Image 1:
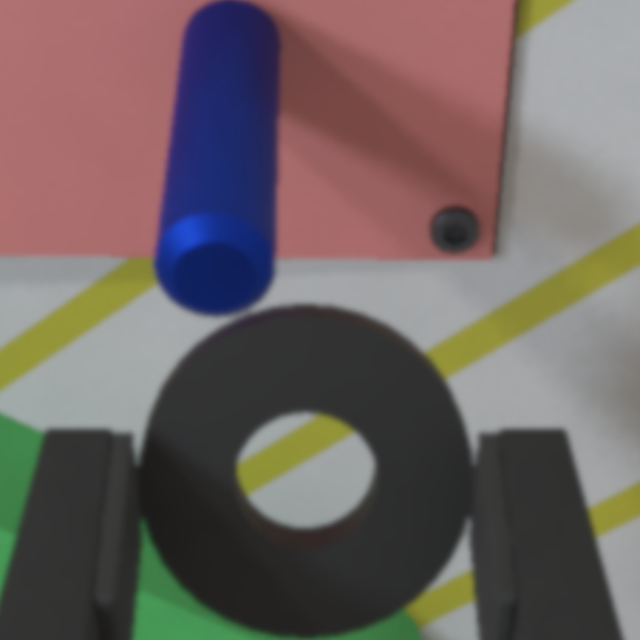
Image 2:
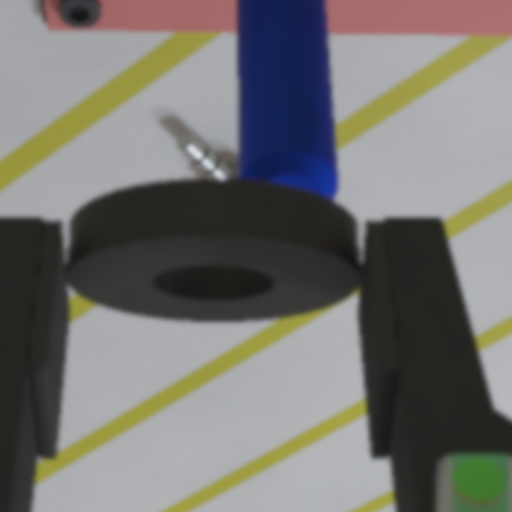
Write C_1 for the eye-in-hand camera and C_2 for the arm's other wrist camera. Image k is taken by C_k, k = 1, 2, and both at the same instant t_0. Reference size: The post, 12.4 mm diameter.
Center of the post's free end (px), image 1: (214, 277)
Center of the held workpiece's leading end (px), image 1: (305, 462)
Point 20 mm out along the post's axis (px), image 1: (205, 396)
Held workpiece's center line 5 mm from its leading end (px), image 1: (305, 477)
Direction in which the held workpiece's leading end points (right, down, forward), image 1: [-0.01, -0.25, 0.97]
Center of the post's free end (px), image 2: (289, 198)
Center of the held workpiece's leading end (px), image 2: (214, 228)
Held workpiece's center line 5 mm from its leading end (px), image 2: (213, 272)
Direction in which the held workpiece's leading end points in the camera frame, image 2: [0.01, -0.93, 0.36]
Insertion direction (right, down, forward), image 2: [0.00, -0.74, 0.67]
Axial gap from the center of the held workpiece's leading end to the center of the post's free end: 15 mm
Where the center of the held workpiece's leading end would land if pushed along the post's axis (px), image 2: (214, 130)
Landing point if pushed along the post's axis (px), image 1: (305, 373)
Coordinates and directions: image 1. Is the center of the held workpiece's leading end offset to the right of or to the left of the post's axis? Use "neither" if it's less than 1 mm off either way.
Right
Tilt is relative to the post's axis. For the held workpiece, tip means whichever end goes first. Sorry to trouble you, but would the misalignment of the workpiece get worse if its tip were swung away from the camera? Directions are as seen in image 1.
Yes
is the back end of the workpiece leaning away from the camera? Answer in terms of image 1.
no
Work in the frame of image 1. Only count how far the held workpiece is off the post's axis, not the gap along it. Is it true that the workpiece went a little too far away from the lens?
Yes
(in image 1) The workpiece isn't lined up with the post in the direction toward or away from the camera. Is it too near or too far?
Too far
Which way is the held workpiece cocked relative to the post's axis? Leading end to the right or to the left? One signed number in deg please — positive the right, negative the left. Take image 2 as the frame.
1
